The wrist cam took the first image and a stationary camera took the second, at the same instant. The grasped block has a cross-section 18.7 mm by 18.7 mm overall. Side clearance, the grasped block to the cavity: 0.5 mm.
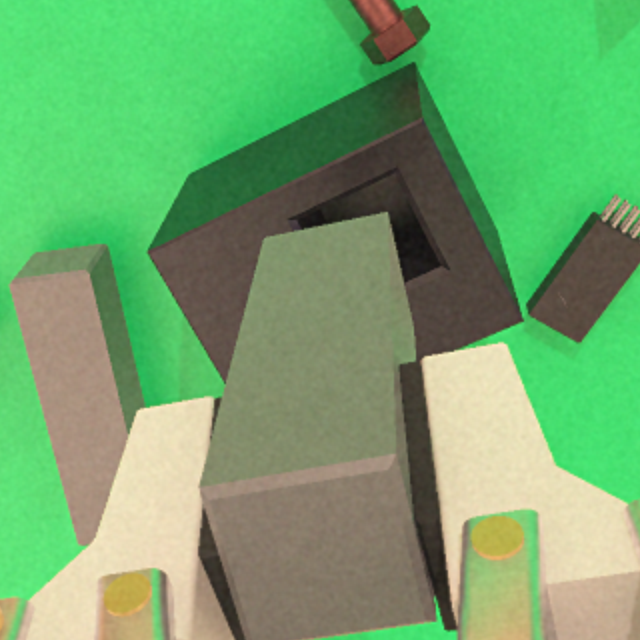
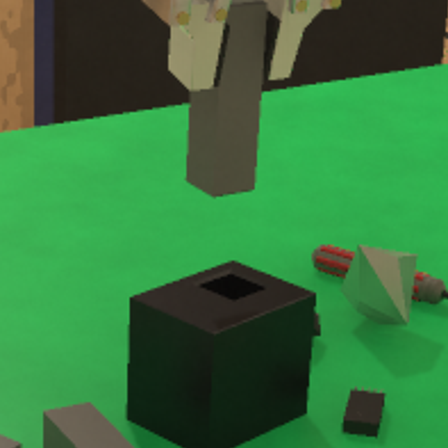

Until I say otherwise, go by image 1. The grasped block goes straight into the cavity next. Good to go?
Not yet. Twist the grasped block 14 deg anticlockwise, as seen from its rear end. Shift the grasped block 4.5 mm to the right and 7.5 mm further from the camera. Then guide it straight in.
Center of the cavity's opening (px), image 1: [369, 245]
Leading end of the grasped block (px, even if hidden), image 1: [339, 280]
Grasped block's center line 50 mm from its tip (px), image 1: [327, 449]
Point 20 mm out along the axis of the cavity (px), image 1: [368, 286]
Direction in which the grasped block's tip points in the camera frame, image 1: [0.09, -0.36, 0.93]
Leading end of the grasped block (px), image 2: [220, 187]
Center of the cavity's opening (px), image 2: [232, 284]
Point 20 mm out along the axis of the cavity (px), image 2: [235, 234]
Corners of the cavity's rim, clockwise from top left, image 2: [195, 283], [230, 270], [268, 285], [233, 298]
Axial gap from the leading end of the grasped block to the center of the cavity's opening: 36.5 mm
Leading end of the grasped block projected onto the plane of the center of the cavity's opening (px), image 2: [215, 277]
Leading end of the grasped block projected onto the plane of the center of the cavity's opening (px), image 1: [346, 205]
